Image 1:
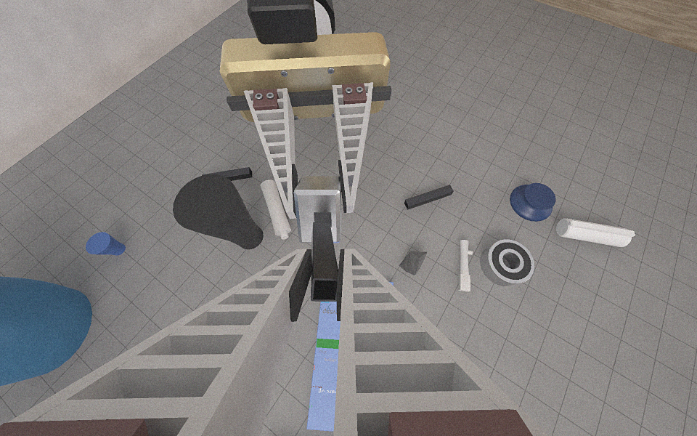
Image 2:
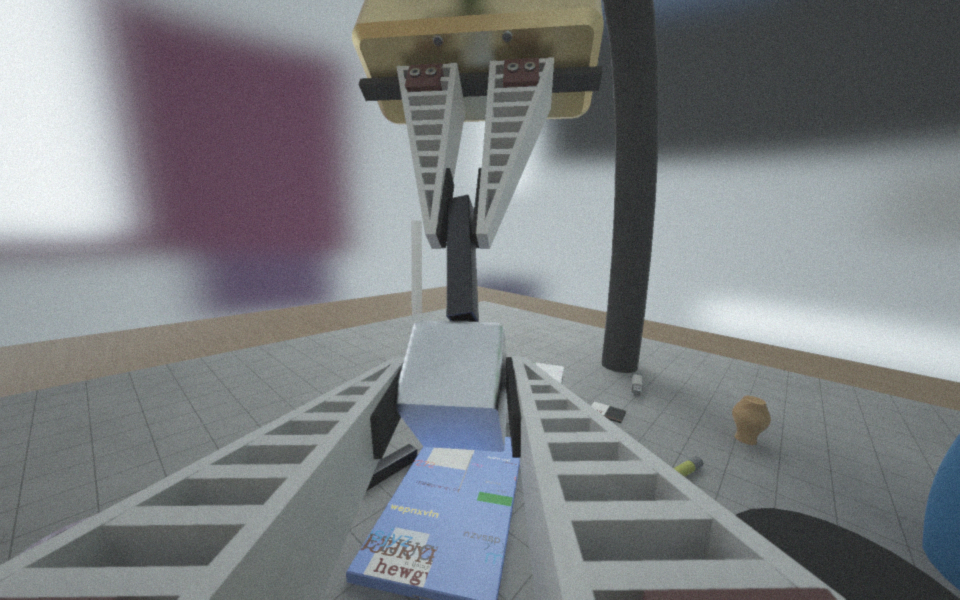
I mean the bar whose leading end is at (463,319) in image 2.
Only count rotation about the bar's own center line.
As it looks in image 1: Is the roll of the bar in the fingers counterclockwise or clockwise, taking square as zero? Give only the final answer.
clockwise
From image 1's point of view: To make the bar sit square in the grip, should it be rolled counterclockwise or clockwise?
counterclockwise
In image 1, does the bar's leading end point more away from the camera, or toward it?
away
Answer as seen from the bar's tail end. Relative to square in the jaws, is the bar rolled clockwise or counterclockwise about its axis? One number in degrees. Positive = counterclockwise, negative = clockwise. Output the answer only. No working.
-8
